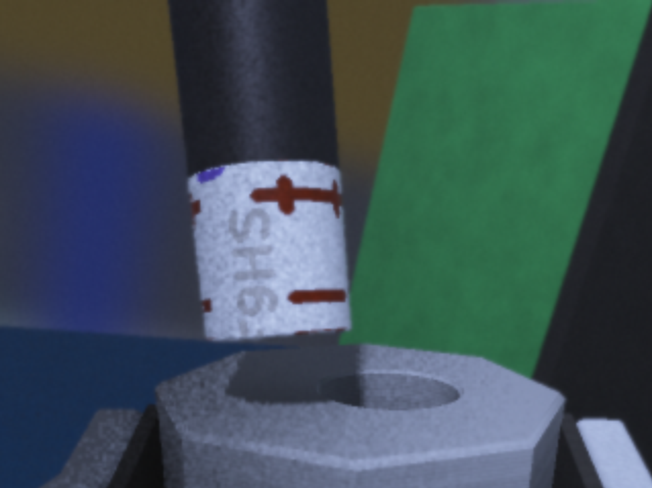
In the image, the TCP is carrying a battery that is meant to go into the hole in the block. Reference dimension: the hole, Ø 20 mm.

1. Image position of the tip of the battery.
[279, 337]
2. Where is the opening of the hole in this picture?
[389, 387]
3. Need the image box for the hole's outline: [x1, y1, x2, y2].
[319, 369, 459, 408]
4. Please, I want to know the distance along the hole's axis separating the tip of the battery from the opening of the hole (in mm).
8.9 mm
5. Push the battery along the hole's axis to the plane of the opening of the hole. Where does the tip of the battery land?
[281, 405]
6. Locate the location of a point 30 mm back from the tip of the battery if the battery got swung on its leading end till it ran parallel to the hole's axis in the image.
[274, 67]
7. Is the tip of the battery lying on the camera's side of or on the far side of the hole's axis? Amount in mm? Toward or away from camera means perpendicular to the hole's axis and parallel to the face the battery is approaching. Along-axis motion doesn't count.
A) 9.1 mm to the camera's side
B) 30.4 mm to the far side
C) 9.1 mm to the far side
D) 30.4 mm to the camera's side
A
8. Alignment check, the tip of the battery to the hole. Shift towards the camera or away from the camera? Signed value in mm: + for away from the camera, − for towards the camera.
9.1
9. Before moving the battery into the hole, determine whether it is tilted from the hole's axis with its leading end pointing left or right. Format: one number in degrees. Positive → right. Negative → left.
5
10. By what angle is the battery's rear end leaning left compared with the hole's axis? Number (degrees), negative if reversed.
5
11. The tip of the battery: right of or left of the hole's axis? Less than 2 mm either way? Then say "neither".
Left
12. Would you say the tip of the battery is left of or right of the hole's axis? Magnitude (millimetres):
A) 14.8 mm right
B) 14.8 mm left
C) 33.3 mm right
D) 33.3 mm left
B
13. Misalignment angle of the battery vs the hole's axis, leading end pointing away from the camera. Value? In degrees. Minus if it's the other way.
-12
